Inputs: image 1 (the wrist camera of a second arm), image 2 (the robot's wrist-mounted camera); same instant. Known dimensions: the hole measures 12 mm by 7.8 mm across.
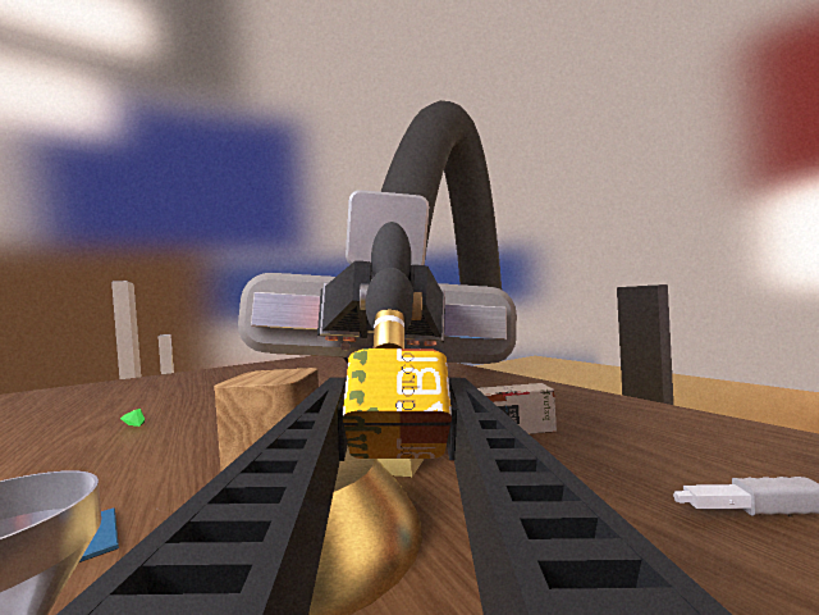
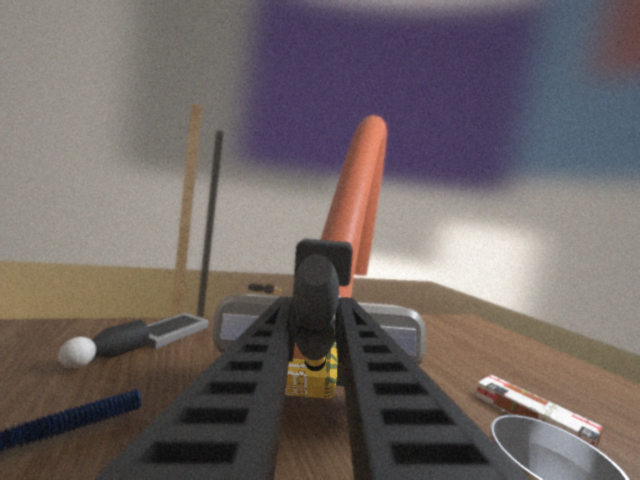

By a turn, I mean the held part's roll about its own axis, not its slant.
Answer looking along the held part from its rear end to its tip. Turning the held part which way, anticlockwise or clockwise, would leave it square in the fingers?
Anticlockwise

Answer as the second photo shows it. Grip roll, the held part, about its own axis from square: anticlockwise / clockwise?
Clockwise

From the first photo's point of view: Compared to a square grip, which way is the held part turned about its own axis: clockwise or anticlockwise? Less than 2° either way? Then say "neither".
Anticlockwise

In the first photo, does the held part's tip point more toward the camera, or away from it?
Toward
